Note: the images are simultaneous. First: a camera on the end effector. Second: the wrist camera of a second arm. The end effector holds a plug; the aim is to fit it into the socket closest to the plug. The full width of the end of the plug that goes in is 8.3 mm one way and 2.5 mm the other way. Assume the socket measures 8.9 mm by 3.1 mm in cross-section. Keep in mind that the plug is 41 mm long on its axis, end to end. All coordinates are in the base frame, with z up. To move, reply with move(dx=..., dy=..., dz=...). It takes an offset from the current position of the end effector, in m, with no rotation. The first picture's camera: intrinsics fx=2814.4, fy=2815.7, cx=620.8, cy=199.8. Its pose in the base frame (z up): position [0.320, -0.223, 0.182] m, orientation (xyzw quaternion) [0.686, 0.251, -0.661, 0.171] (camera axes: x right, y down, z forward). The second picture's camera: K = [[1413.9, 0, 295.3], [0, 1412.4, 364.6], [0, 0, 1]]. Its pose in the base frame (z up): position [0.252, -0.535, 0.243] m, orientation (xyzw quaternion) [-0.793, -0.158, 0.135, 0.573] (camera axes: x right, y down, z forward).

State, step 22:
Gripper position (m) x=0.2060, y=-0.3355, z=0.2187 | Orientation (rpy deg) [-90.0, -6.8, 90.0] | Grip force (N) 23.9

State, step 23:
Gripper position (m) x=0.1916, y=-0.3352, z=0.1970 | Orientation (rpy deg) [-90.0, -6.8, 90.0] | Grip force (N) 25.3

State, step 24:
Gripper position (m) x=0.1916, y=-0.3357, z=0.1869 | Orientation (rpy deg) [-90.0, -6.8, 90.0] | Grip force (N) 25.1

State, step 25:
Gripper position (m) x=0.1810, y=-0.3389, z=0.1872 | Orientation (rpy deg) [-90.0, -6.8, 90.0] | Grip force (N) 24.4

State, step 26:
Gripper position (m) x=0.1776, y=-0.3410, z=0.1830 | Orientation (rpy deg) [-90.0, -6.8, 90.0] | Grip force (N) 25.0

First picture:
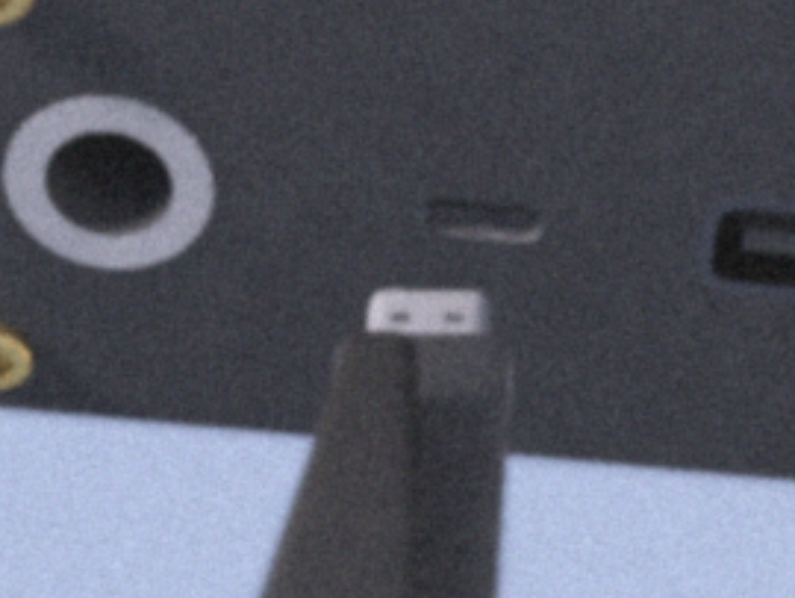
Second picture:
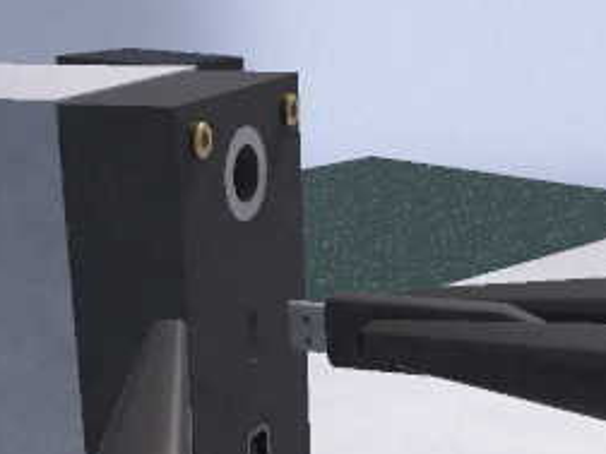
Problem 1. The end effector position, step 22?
x=0.2060, y=-0.3355, z=0.2187

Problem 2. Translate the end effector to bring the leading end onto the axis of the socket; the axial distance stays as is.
move(dx=0.0000, dy=0.0020, dz=-0.0031)
